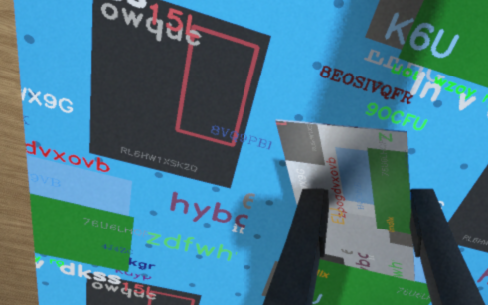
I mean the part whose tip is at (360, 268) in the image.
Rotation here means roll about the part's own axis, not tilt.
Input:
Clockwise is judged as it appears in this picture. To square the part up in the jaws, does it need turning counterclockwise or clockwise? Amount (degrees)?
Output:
counterclockwise, 17 degrees
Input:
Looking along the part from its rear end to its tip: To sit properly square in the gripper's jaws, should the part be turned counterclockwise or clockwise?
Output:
counterclockwise
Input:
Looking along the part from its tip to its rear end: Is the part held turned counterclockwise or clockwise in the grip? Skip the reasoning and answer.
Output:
counterclockwise
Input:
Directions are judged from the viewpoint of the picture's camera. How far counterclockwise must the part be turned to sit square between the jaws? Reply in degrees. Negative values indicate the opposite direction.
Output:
+17
